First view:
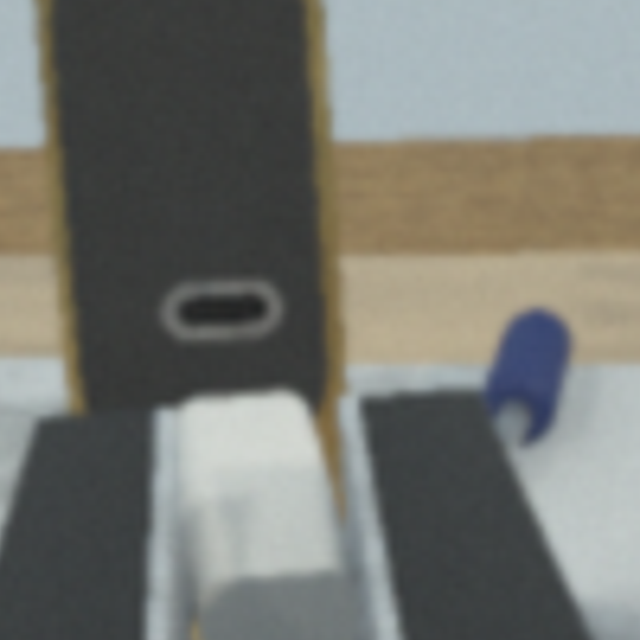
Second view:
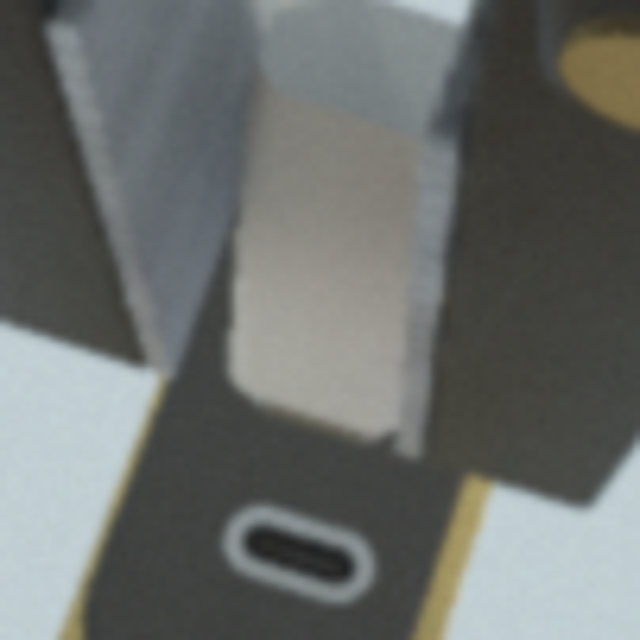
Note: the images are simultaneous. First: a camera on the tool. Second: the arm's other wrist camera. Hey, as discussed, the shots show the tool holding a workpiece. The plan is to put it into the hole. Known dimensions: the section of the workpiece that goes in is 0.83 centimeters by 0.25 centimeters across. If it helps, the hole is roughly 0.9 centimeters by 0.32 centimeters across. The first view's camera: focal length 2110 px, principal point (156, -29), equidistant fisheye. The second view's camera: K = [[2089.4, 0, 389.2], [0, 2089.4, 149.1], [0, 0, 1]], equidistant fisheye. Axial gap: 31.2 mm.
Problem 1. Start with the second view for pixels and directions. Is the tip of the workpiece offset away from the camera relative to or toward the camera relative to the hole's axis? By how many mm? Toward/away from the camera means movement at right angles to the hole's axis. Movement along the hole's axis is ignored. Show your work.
The second view: tip at (318, 410), hole at (299, 554)
The first view: tip at (236, 406), hole at (222, 310)
Let g be the gap along the axis, d the offset away from the second view's camera, and s the offset to the right in the second view
s ≈ 1.0 mm
In the second view it looks 8.8 mm out along the axis: 0.29 g + 0.96 d - 0.01 s = 8.8
In the first view it looks 7.9 mm out along the axis: 0.26 g - 0.91 d - 0.33 s = 7.9
Solving: g = 31.0 mm, d = -0.2 mm
So: Toward, 0.2 mm
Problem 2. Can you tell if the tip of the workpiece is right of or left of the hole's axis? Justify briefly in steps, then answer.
Tip at (318, 410), hole at (299, 554)
Gap along the axis ≈ 31.2 mm
Pushed straight in, it lands at (312, 557)
Its miss has a component of 13.7 px right
Scale that way ≈ 13.38 px/mm
Offset = 13.7 / 13.38 = 1.0 mm
So: Right
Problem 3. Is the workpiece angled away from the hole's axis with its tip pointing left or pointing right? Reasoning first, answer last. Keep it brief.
Tip at (318, 410)
30 mm back along its center line: (355, 200)
If it were straight, that would be at (326, 189)
The difference has a component of 29.7 px right
At about 20.9 px/mm, that's 29.7 / 20.9 = 1.4 mm
Its rear end leans asin(1.4 / 30) = 3° that way, so its tip points left
So: Left
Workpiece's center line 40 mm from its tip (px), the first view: (273, 594)
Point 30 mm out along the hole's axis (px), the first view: (223, 404)
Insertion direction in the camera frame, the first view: [0.03, -0.10, 0.99]
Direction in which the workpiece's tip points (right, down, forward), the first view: [-0.02, -0.10, 0.99]
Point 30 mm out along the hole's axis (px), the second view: (301, 414)
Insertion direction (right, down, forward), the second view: [-0.04, 0.47, 0.88]
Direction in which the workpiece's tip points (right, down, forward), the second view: [-0.09, 0.45, 0.89]
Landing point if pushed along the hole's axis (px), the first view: (232, 308)
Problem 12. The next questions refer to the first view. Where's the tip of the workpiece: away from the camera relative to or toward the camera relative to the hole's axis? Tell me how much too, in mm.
Toward, 0.2 mm
